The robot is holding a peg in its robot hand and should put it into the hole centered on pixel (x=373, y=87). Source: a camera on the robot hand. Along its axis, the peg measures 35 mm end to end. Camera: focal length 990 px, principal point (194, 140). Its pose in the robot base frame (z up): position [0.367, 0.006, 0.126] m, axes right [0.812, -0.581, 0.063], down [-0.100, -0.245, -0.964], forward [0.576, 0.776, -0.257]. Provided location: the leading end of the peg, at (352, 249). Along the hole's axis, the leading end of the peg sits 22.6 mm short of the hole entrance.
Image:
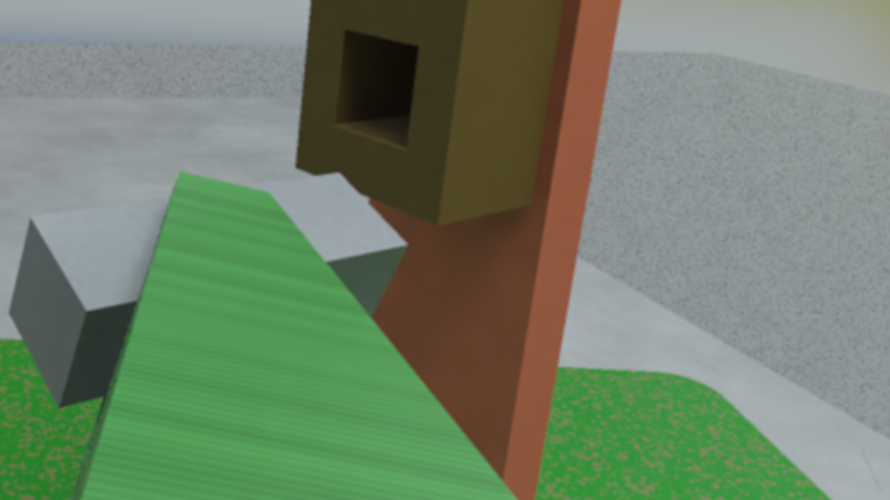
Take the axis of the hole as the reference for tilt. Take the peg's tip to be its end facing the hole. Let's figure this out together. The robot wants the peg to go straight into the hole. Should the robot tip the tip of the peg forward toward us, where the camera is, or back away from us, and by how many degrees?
Back away from us, 2 degrees.
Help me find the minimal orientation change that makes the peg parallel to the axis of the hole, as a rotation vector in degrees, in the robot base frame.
[0, 0, 2]
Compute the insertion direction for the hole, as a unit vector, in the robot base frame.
[1.00, 0.00, 0.00]
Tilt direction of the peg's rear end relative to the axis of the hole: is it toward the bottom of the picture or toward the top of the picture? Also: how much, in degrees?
up, 1°
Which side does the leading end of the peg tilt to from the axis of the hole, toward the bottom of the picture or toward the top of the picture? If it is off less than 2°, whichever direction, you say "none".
none
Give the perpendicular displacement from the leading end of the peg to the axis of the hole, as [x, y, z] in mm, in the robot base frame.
[0.0, 20.7, 11.4]
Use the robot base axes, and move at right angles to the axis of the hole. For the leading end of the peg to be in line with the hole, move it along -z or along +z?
+z
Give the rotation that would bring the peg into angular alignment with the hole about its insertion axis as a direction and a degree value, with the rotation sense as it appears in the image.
anticlockwise 22 deg
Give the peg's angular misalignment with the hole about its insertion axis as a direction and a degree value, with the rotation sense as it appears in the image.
clockwise 22 deg
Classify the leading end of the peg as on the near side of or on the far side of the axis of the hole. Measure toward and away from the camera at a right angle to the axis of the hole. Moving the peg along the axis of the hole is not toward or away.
near side
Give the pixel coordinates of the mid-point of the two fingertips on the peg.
(194, 262)
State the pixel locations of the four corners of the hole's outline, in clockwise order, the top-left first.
(344, 29), (418, 46), (405, 148), (334, 124)
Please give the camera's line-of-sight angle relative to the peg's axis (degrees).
49°
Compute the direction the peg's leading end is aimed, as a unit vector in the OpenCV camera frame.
[0.83, -0.09, 0.55]
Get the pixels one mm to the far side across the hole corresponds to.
5.6
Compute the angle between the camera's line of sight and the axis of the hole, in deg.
44°
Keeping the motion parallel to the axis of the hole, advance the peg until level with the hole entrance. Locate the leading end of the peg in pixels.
(491, 218)
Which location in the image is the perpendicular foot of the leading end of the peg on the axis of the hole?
(238, 100)
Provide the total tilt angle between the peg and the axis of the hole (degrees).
2°
